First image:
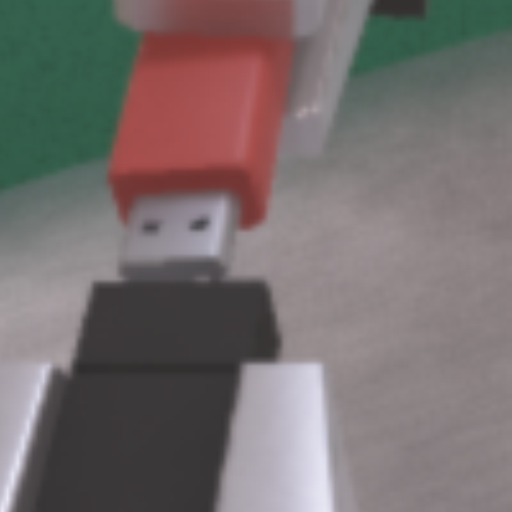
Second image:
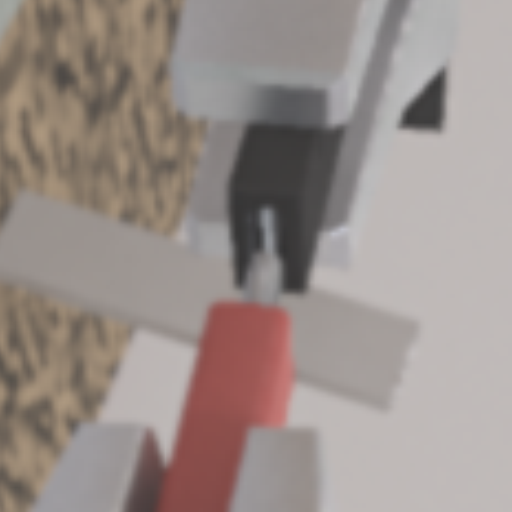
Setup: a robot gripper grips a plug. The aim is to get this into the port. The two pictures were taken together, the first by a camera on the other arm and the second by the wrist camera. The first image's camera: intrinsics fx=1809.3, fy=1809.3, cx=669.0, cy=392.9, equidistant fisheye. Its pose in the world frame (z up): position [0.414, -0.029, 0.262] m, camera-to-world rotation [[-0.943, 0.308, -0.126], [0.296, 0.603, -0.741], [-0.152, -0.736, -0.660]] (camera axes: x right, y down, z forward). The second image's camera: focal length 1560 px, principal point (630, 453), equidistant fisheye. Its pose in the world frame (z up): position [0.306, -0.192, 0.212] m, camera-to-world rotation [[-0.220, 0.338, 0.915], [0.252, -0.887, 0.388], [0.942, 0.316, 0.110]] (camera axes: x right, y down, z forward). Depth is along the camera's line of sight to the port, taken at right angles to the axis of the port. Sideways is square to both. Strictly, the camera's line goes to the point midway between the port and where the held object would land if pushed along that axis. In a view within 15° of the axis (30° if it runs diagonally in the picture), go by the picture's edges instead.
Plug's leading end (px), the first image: (172, 271)
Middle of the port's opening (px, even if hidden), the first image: (188, 309)
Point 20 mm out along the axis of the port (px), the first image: (233, 114)
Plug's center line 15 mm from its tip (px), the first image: (200, 127)
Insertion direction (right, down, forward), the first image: [0.00, 0.78, -0.63]
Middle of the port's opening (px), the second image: (266, 244)
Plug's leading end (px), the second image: (267, 283)
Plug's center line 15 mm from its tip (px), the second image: (234, 420)
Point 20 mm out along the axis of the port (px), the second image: (222, 420)
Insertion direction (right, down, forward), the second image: [0.02, -0.77, 0.63]
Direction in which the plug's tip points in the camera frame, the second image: [0.03, -0.80, 0.60]
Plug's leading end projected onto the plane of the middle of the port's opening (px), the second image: (273, 258)
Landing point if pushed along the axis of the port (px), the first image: (164, 304)

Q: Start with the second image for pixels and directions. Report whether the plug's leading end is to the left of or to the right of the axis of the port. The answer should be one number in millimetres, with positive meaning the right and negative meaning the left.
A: 0.9

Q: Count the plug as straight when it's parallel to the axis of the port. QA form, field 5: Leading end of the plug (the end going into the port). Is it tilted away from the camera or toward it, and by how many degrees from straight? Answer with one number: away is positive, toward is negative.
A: -2°

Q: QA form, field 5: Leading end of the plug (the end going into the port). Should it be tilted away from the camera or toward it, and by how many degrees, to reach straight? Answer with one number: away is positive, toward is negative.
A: 2°

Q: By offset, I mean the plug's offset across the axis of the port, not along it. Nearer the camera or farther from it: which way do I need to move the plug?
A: Nearer the camera.

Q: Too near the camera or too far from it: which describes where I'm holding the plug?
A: Too far from it.

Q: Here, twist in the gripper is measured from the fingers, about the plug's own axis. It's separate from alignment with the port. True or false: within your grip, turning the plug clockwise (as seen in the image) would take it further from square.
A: True

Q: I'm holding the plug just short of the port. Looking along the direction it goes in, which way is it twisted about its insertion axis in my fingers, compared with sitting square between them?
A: Clockwise

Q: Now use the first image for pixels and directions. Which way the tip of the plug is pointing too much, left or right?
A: It points too much to the right.

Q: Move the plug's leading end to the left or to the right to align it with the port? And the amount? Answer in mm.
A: 1.7 mm right

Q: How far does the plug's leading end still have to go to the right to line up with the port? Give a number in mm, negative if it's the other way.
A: 1.7
